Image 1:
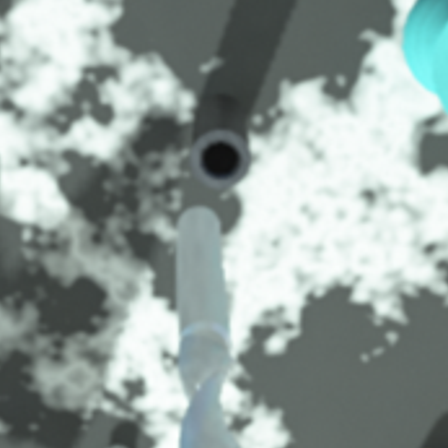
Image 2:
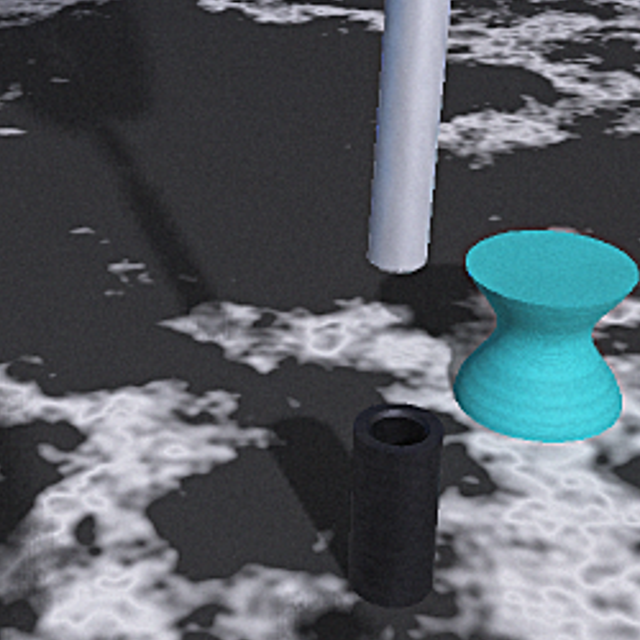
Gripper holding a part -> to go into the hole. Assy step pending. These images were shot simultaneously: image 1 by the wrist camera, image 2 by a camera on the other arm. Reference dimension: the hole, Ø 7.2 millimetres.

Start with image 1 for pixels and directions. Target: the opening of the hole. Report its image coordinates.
(220, 159)
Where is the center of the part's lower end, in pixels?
(198, 224)
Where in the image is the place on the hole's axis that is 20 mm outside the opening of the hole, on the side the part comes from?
(221, 198)
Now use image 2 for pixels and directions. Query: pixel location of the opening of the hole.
(398, 427)
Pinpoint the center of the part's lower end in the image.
(396, 263)
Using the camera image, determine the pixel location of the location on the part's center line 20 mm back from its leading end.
(409, 105)
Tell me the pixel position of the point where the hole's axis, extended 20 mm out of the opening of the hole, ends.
(405, 296)
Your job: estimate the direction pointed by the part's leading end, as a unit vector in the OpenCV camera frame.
[0.01, 0.89, 0.45]
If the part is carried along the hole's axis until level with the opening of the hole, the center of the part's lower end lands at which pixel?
(388, 444)
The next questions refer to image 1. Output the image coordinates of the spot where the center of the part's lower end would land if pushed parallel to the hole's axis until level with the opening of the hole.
(201, 169)
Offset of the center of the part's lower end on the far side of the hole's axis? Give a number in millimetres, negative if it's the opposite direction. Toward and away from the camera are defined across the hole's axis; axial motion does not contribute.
+2
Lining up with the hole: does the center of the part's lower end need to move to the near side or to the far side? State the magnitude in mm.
2 mm to the near side
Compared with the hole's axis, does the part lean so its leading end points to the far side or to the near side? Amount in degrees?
0°
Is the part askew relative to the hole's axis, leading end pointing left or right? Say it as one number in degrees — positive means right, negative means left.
-2
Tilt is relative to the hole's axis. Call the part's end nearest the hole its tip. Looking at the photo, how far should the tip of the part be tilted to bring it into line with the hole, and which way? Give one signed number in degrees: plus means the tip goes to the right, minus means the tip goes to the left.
2°
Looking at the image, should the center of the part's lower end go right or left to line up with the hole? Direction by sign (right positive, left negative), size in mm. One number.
+4
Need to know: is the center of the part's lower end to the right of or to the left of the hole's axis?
Left
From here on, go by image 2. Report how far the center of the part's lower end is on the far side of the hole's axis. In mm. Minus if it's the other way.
-4
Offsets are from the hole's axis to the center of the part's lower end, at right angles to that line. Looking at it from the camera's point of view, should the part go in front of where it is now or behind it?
behind
